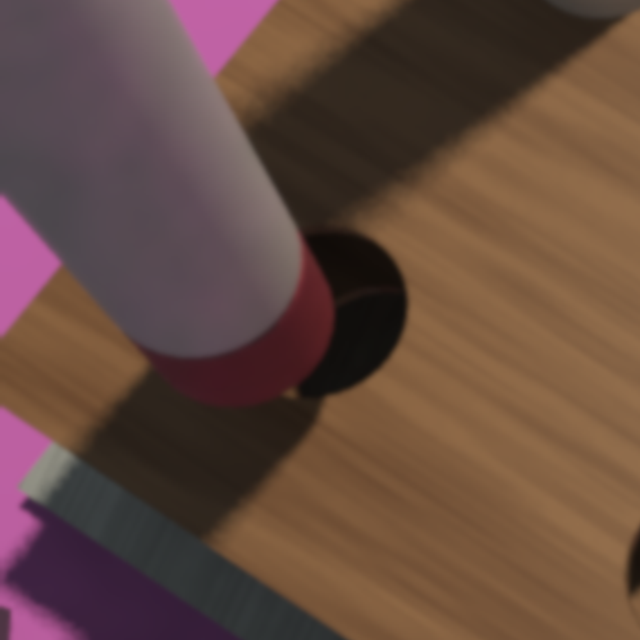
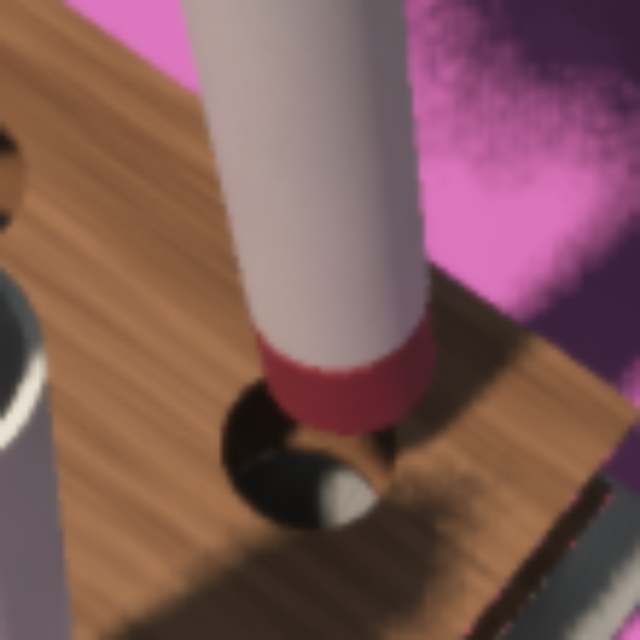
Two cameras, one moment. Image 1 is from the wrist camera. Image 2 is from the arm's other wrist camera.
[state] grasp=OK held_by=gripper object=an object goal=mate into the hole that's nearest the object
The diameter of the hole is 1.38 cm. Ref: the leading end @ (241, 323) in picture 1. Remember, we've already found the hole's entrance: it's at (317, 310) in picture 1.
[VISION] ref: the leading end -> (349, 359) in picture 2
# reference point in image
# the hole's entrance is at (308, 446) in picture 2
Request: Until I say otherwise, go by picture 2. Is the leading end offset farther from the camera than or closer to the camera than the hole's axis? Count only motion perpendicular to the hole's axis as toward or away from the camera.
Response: farther
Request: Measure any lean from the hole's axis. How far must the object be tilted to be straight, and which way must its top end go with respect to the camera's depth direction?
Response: 1.6 degrees, top end away from the camera
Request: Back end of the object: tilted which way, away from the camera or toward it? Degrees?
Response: Toward the camera, 1.6°
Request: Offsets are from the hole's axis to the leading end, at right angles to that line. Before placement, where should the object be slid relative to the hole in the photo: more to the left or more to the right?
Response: It should be slid more to the left.
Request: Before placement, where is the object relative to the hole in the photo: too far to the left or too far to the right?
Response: It's too far to the right.
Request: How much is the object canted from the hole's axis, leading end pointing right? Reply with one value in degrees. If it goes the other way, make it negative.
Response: 6.2
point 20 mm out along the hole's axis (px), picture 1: (232, 231)
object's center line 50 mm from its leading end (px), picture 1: (48, 49)
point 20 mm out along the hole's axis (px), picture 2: (319, 342)
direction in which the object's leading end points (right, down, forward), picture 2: [0.11, 0.33, 0.94]
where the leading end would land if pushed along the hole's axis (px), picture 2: (343, 406)
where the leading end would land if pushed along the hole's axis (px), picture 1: (280, 356)
